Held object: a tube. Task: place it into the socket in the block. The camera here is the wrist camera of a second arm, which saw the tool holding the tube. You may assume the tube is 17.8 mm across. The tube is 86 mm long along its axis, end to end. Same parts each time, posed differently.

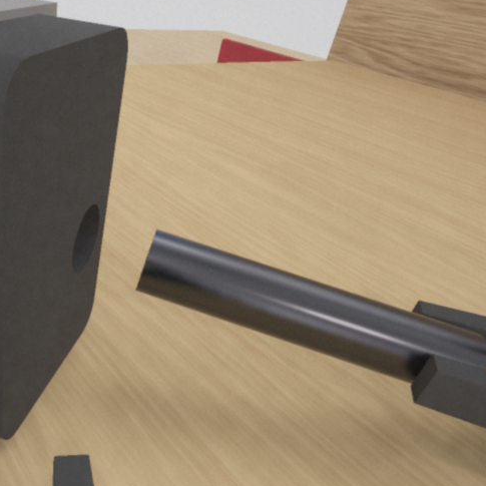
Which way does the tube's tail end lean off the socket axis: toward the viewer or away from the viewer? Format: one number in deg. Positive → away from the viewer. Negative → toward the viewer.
10
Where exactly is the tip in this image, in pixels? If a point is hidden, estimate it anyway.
(145, 259)
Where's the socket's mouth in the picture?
(86, 239)
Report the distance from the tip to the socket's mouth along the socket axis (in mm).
17.0 mm

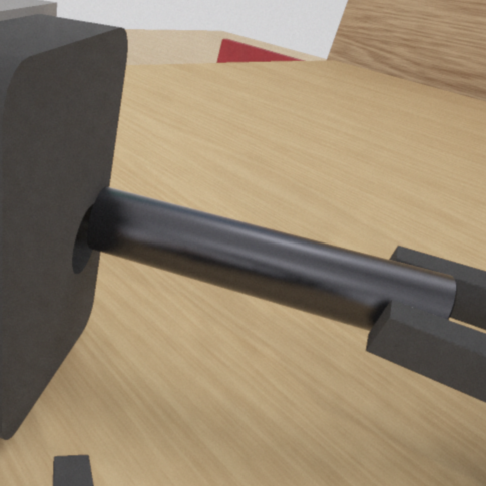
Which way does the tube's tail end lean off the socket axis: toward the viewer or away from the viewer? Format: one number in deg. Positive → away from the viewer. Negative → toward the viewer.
-1
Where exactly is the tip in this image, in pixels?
(99, 218)
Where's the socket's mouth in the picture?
(86, 239)
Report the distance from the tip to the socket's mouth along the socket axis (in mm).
0.7 mm

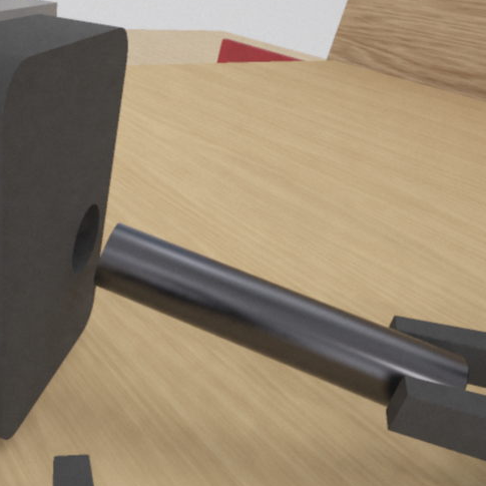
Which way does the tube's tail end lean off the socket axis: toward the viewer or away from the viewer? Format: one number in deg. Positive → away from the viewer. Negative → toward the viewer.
4
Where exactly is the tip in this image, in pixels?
(107, 254)
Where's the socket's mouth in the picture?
(86, 239)
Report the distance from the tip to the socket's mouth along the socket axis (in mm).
8.0 mm

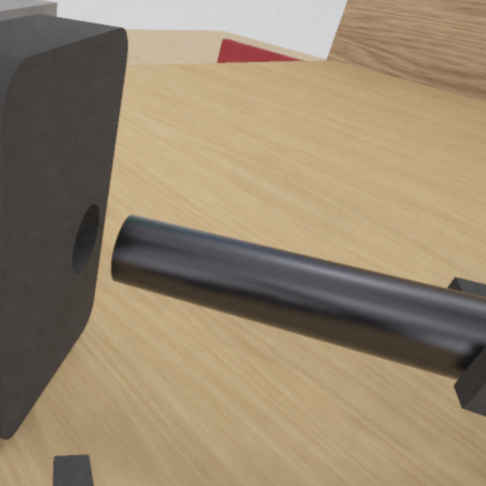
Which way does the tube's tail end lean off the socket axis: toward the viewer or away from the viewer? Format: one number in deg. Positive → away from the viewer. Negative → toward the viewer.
-5
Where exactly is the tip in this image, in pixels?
(124, 248)
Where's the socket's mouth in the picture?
(86, 239)
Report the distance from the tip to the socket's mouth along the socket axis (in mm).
12.4 mm

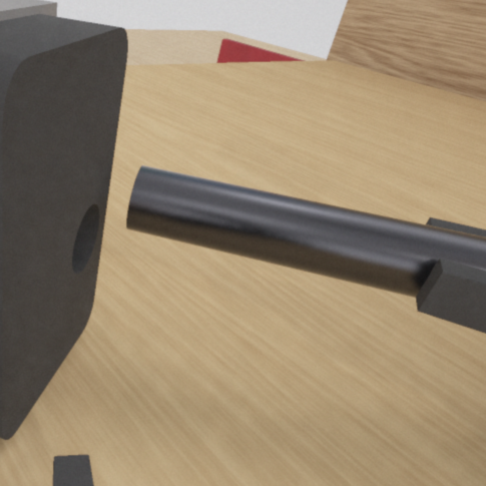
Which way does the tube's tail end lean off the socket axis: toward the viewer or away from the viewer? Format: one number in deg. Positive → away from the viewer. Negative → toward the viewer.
3
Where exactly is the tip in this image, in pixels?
(135, 197)
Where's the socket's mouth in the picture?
(86, 239)
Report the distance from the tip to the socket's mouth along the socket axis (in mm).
8.7 mm

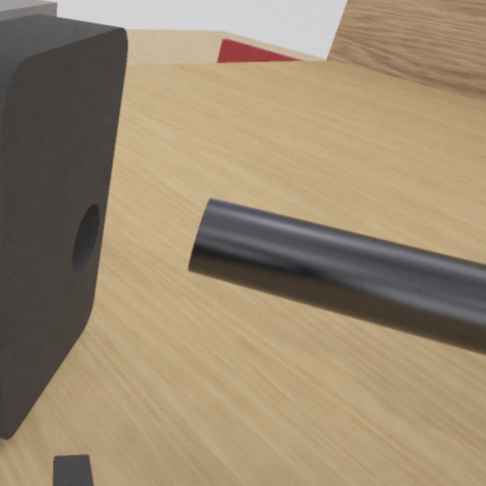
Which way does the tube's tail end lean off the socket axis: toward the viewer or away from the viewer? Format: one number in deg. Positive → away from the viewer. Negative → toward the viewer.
0
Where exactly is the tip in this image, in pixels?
(199, 235)
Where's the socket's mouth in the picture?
(86, 239)
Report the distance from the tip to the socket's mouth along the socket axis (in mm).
30.0 mm

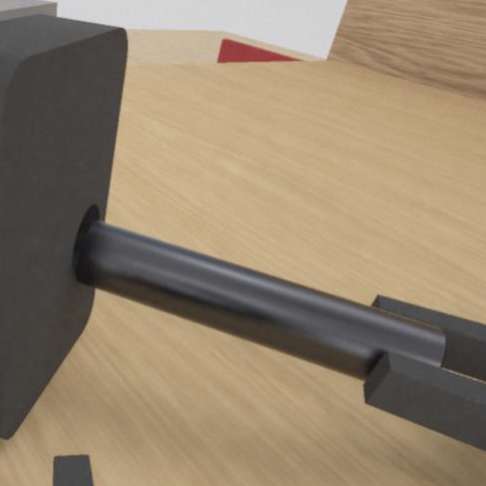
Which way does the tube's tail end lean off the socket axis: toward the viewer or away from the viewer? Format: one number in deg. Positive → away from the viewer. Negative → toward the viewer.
2
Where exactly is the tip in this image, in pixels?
(88, 251)
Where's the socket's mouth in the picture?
(86, 239)
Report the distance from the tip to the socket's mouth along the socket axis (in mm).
1.9 mm

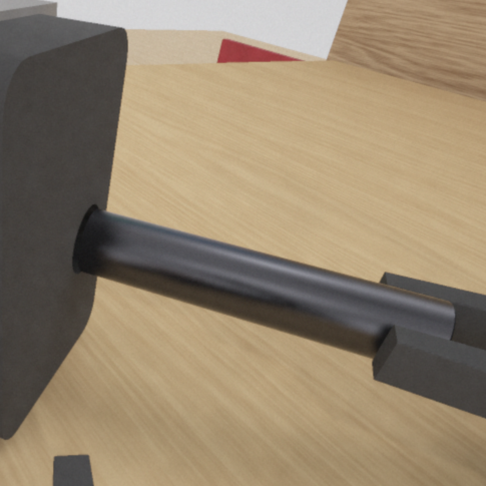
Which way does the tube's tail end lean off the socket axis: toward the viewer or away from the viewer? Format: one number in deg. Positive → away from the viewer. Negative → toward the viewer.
0
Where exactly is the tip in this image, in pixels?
(90, 240)
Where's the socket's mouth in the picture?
(86, 239)
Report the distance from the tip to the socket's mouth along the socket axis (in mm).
1.2 mm
